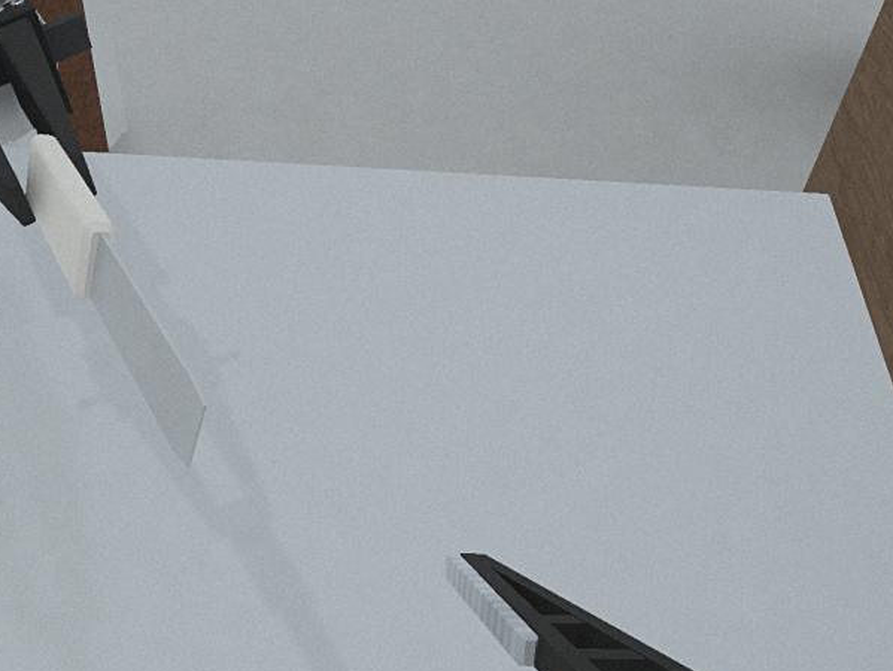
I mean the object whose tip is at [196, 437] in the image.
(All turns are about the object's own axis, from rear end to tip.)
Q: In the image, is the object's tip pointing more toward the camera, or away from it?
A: Toward
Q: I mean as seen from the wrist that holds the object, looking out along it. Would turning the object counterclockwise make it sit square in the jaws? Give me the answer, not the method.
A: No
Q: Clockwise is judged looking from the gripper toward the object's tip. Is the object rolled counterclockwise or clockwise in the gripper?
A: Counterclockwise
